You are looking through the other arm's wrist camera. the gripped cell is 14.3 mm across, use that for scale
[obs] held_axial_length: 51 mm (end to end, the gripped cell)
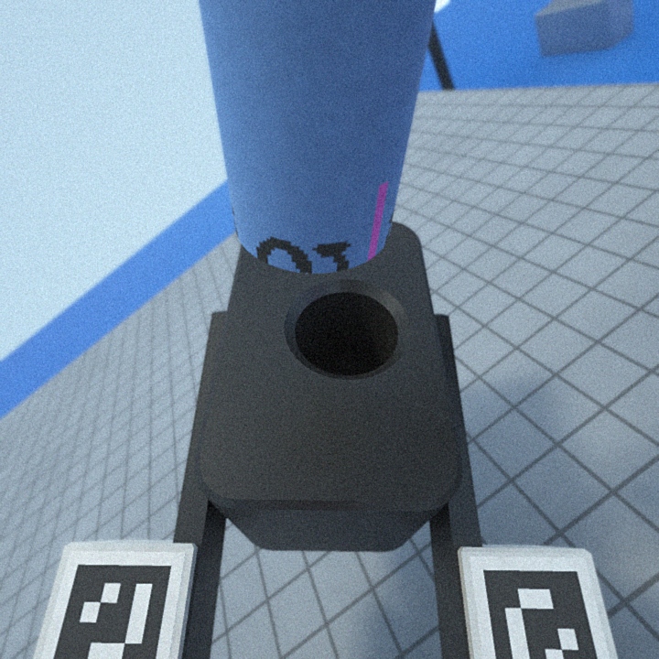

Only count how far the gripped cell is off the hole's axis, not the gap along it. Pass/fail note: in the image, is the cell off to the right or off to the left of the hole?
Off to the left
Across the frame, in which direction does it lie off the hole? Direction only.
left
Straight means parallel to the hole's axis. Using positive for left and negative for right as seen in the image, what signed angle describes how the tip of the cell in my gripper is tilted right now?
2°
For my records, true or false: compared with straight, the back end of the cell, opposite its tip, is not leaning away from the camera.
False
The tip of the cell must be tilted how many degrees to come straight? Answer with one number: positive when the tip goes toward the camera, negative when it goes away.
-3°
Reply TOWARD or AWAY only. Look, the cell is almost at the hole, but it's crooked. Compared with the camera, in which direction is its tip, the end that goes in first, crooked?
TOWARD
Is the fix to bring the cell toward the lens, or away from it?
Away from the lens, 7.5 mm.
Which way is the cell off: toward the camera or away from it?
Toward the camera, 7.5 mm.
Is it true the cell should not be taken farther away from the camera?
No
